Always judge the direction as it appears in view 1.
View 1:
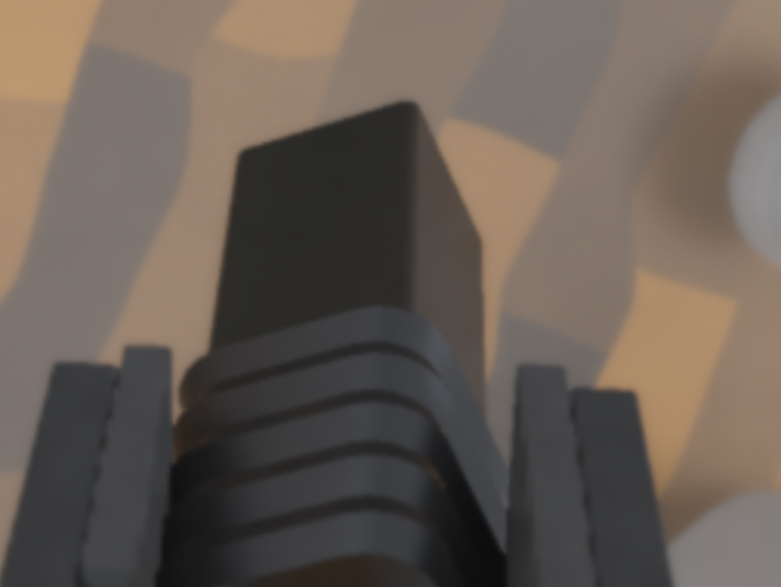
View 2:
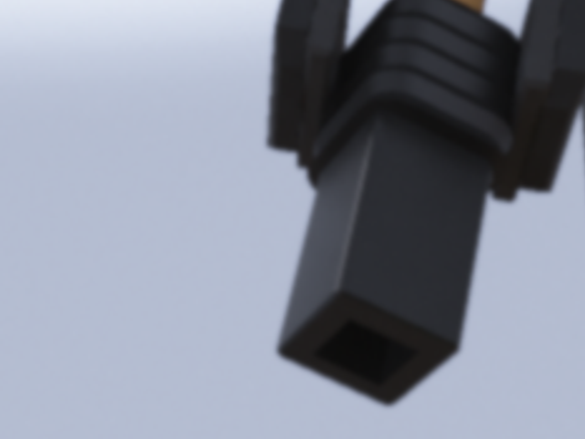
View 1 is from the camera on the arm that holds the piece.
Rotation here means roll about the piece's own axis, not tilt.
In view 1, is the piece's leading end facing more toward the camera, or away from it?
away
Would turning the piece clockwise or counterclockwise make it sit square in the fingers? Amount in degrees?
clockwise, 24°
